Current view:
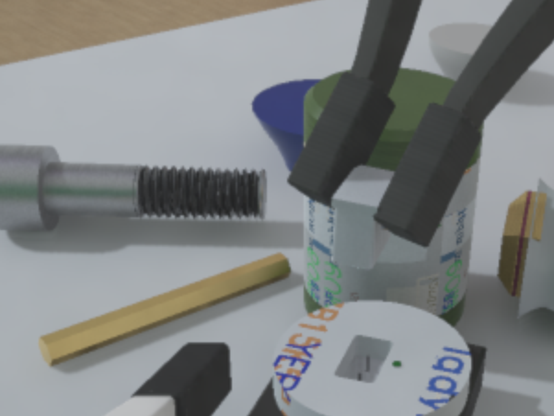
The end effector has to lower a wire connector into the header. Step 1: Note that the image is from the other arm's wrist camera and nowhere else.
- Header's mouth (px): [364, 358]
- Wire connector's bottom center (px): [361, 249]
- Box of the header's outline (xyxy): [332, 334, 394, 384]
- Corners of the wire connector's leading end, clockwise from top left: [352, 228], [390, 236], [371, 271], [330, 262]
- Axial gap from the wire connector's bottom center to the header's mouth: 27.1 mm
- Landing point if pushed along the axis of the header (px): [357, 353]
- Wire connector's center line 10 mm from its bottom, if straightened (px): [363, 206]
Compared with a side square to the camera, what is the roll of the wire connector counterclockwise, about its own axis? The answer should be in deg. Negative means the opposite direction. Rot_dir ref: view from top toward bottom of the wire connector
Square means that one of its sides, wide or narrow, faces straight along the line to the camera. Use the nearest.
-14
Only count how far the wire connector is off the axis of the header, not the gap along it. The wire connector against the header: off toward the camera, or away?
away
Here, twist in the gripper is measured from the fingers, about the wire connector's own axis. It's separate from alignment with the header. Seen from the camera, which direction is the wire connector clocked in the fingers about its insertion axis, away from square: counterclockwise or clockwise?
counterclockwise
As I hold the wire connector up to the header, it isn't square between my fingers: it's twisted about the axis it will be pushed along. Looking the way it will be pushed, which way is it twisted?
Counterclockwise
